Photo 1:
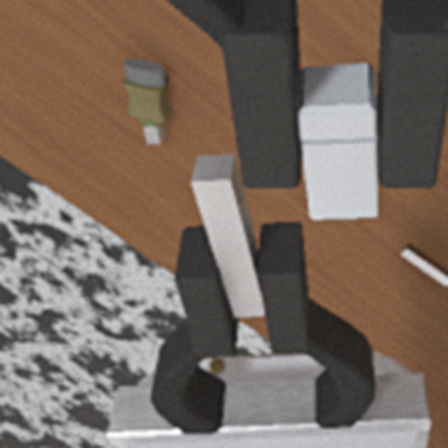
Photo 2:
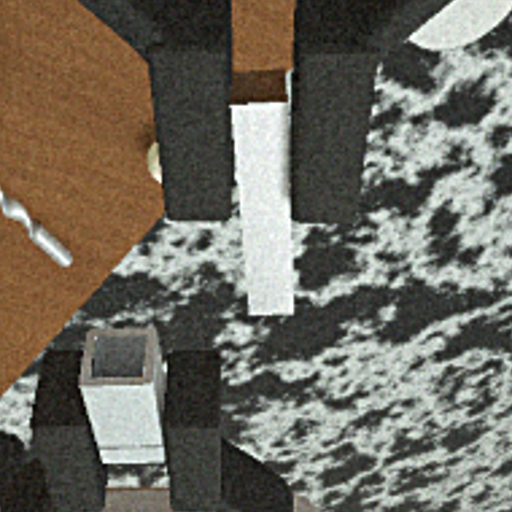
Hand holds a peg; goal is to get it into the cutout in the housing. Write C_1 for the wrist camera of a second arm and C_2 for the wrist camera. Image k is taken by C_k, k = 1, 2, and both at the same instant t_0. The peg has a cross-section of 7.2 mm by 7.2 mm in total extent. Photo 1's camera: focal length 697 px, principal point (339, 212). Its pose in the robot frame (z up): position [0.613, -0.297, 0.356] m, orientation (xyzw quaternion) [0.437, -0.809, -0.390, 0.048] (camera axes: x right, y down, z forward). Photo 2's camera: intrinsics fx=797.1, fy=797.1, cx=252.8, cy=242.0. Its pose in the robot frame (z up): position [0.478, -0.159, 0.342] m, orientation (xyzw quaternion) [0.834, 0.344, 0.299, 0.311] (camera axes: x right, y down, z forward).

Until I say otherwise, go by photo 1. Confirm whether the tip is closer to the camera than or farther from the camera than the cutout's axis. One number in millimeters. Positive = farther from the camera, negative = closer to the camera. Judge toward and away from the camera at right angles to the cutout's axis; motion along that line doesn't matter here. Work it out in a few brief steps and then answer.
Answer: Photo 1: tip at (213, 167), cutout at (344, 192)
Photo 2: tip at (270, 297), cutout at (118, 355)
Let g be the gap along the axis, d the offset away from photo 1's camera, and s the offset to the right in photo 1
s ≈ -22.7 mm
In photo 1 it looks -6.5 mm out along the axis: 0.68 g - 0.73 d - 0.1 s = -6.5
In photo 2 it looks 3.3 mm out along the axis: 0.63 g + 0.69 d + 0.34 s = 3.3
Solving: g = 2.1 mm, d = 14.0 mm
Final answer: 14.0
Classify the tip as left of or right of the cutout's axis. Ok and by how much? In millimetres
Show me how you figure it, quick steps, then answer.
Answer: Tip at (213, 167), cutout at (344, 192)
Gap along the axis ≈ 2.1 mm
Pushed straight in, it lands at (211, 160)
Its miss has a component of 125.2 px left
Scale that way ≈ 5.53 px/mm
Offset = 125.2 / 5.53 = 22.6 mm
Final answer: 22.6 mm left
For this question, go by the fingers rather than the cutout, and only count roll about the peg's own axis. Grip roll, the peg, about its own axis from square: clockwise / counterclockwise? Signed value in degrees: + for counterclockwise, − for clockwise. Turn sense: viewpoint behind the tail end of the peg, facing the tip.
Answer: 3
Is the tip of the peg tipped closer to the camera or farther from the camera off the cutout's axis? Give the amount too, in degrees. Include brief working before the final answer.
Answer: Tip at (213, 167)
30 mm back along its center line: (242, 268)
If it were straight, that would be at (238, 263)
The difference has a component of 5.7 px closer to the camera
At about 3.58 px/mm, that's 5.7 / 3.58 = 1.6 mm
Its tail end leans asin(1.6 / 30) = 3° that way, so its tip points farther from the camera
Final answer: 3° farther
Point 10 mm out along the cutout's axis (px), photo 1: (346, 229)
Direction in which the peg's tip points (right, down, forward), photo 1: [-0.08, -0.69, -0.72]
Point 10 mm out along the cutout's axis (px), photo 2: (109, 315)
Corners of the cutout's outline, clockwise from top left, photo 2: (96, 336), (146, 335), (142, 375), (90, 377)
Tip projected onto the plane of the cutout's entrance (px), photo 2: (270, 305)
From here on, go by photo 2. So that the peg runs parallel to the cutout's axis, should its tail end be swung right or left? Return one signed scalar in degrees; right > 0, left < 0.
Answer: 2
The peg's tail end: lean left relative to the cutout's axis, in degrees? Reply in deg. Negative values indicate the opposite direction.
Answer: 2
